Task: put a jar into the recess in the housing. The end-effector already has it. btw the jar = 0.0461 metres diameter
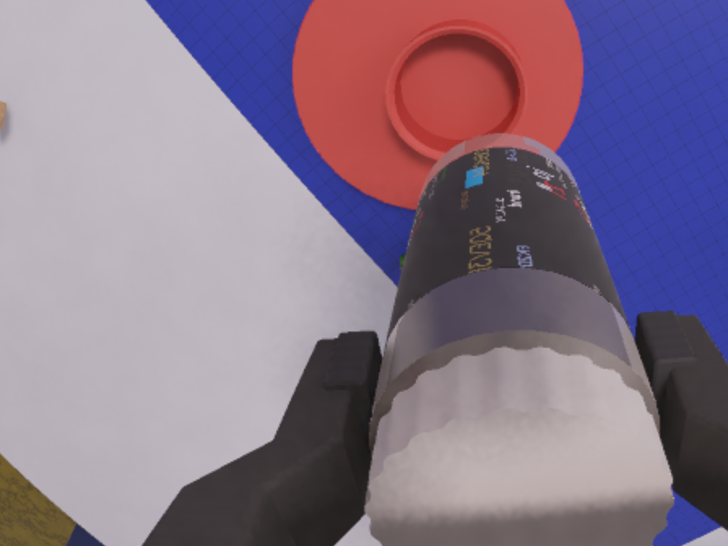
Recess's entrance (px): (456, 95)
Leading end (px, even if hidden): (499, 208)
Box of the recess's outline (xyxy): [393, 34, 519, 154]
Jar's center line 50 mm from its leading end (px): (505, 299)
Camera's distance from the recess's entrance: 24.9 cm
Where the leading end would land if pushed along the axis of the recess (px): (495, 130)
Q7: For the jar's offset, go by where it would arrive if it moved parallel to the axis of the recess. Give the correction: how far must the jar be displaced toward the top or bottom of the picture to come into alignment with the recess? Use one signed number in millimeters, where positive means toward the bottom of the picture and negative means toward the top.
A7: -15 mm
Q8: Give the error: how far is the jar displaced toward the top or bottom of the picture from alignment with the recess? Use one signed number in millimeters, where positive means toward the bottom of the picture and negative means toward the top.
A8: +15 mm
